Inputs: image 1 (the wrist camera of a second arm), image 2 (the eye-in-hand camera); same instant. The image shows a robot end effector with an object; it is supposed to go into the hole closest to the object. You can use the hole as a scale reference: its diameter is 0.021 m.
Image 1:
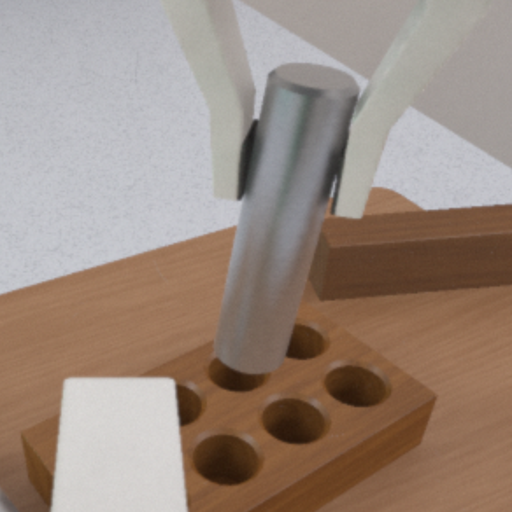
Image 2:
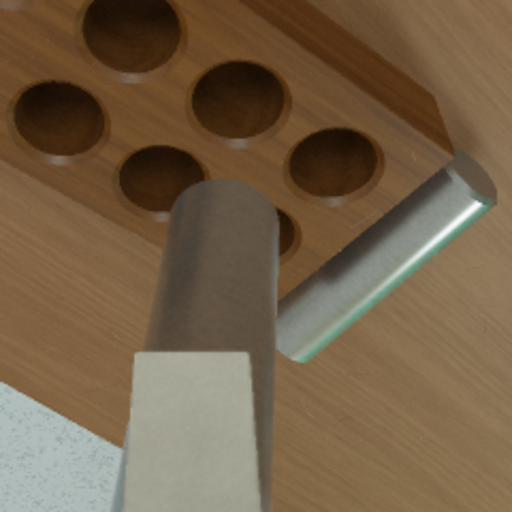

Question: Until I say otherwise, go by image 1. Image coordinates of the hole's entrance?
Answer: (225, 455)
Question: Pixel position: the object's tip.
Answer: (247, 354)
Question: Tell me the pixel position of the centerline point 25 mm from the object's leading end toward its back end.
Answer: (265, 280)
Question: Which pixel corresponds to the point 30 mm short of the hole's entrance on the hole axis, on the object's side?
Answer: (232, 389)
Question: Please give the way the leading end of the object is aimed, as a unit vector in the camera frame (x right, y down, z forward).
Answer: [-0.08, 0.79, 0.61]
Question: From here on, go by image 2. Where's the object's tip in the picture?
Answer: (224, 219)
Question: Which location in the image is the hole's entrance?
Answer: (238, 105)
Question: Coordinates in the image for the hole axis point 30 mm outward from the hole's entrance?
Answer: (242, 192)
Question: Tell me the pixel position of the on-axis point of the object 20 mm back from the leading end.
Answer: (216, 291)
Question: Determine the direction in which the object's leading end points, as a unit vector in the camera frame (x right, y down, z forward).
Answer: [0.10, -0.57, 0.81]
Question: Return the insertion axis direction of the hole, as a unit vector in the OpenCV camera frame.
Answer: [0.01, -0.64, 0.76]
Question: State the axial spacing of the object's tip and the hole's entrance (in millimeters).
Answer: 41.3
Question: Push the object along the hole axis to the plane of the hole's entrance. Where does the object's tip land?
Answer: (221, 94)
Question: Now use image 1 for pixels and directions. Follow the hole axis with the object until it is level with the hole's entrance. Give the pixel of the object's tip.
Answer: (237, 449)
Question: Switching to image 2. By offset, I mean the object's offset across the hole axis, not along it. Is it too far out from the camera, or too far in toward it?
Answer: Too far in toward the camera, 3.1 mm.
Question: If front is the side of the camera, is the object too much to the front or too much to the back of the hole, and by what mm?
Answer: Too much to the front, 3.1 mm.
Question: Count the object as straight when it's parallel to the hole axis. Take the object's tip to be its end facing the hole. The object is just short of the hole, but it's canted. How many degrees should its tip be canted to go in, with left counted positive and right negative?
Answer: +5°
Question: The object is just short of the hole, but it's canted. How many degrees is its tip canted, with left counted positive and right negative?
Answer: -5°
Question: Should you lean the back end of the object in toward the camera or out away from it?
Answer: away
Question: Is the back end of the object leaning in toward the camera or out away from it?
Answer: toward
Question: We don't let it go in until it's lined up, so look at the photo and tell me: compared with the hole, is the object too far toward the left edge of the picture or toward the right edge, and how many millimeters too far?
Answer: Toward the left edge, 3.5 mm
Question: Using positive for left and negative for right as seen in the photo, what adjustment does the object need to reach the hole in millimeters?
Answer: -3.5 mm
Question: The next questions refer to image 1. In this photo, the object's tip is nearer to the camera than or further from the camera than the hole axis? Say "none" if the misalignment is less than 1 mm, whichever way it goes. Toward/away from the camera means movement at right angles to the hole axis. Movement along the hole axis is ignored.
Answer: further
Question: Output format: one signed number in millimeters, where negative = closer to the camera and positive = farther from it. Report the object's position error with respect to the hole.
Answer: 3.2
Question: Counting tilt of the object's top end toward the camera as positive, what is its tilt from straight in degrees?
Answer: -4°
